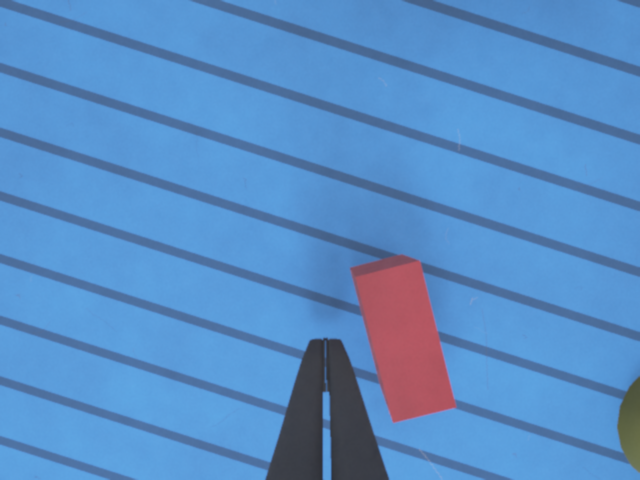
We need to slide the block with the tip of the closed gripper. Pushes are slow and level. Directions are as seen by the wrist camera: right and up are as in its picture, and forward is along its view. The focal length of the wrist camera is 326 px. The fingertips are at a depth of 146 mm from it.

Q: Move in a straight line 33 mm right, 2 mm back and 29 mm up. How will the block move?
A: It slides, and turns clockwise by about 45° (seen from above).

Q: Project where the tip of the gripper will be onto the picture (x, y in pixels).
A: (400, 278)
